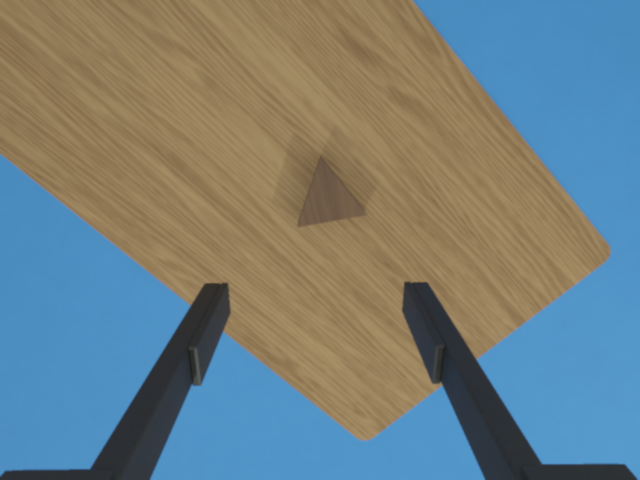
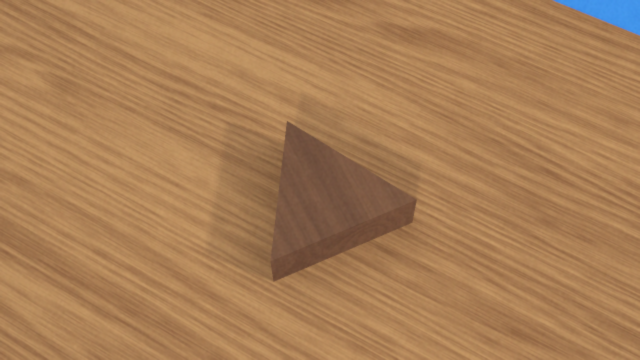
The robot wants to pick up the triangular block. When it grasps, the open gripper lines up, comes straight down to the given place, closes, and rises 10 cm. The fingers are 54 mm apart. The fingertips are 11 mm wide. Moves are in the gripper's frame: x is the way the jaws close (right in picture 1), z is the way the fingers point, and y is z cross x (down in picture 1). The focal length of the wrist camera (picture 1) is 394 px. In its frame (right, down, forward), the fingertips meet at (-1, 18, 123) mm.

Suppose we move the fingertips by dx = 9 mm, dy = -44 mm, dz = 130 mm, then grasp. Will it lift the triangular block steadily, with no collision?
No

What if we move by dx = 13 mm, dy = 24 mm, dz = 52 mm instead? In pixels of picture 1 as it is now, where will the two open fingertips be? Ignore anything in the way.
(286, 290) and (404, 290)

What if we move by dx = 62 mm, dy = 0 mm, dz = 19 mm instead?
(414, 271) and (563, 270)

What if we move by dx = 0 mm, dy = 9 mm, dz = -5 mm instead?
(228, 331) and (404, 329)

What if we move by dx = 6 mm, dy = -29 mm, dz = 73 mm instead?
(270, 168) and (386, 168)

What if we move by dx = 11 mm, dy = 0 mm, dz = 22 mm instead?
(272, 269) and (419, 268)

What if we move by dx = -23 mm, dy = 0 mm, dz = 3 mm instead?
(159, 293) and (329, 292)
